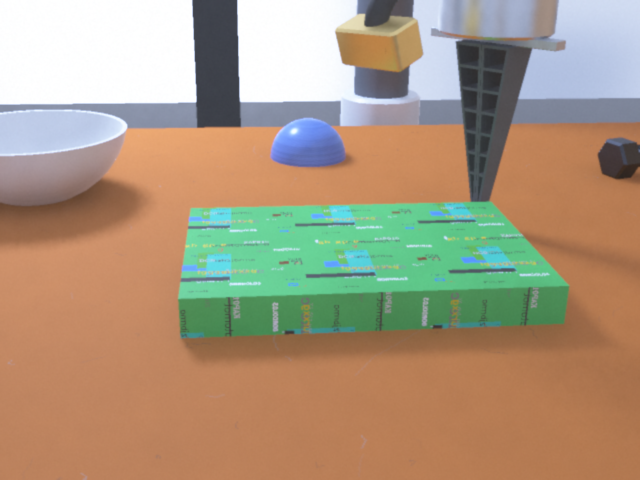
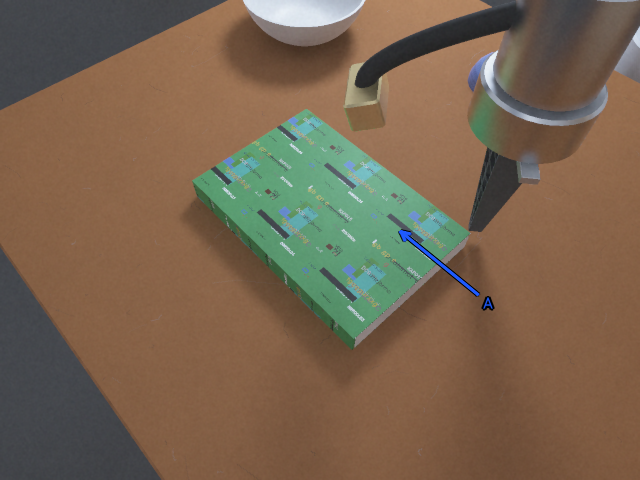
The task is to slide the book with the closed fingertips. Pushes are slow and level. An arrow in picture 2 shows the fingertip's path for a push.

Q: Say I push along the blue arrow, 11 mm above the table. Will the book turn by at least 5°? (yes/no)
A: yes
